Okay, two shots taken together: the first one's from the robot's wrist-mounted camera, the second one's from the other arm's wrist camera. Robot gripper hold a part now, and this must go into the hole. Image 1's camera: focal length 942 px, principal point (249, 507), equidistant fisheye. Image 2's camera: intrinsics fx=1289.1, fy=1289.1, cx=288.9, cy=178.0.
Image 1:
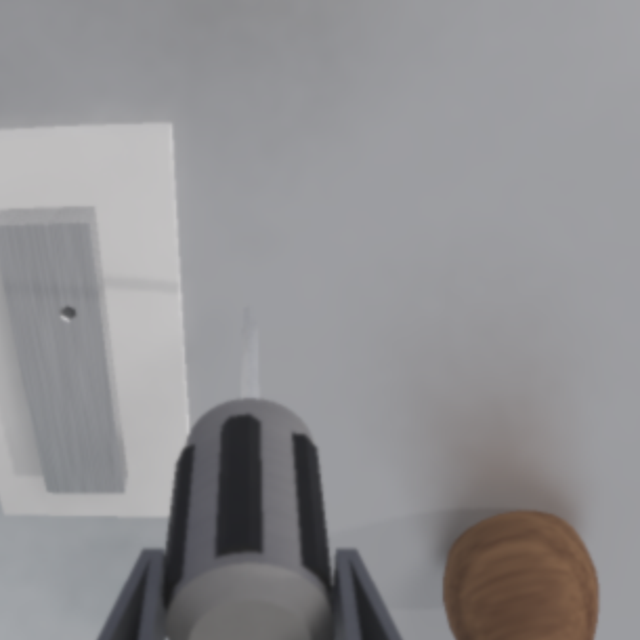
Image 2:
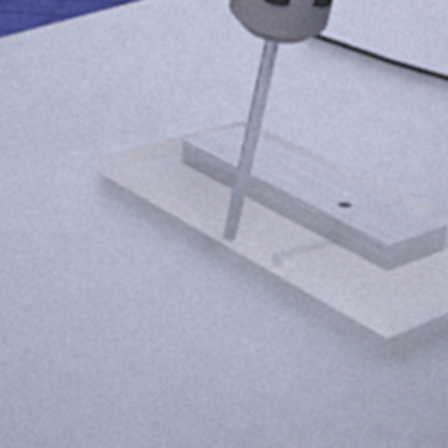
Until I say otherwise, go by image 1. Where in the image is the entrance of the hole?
(68, 313)
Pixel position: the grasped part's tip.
(249, 311)
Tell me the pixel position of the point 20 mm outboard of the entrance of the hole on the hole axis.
(51, 371)
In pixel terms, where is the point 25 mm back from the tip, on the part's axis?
(249, 363)
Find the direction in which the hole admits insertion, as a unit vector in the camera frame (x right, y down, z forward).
[0.02, -0.73, 0.68]
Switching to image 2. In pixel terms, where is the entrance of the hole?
(344, 204)
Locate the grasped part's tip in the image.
(229, 238)
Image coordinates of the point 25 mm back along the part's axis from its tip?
(248, 147)
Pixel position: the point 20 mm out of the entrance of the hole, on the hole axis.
(351, 130)
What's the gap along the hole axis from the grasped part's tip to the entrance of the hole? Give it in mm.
2.2 mm
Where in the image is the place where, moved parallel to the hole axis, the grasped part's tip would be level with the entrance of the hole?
(228, 246)
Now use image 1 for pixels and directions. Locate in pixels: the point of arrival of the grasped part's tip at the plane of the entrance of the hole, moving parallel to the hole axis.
(250, 305)
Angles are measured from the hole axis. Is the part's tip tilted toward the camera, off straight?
No.
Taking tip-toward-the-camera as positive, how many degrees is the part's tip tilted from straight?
-12.6 degrees
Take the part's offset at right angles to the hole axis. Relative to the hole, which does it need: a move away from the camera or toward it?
away
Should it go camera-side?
No.
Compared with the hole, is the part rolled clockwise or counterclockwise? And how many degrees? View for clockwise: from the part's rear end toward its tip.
Can't tell exactly from this view: probably between 10.0 degrees clockwise and 33.0 degrees counterclockwise. A closer look or another angle would help.
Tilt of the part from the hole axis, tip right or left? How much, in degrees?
1.3 degrees right
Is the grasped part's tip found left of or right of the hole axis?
Right
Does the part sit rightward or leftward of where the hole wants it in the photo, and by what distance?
Rightward, 38.4 mm
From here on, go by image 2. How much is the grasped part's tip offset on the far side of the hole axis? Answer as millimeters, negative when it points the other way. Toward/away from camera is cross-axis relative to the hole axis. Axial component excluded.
-28.9
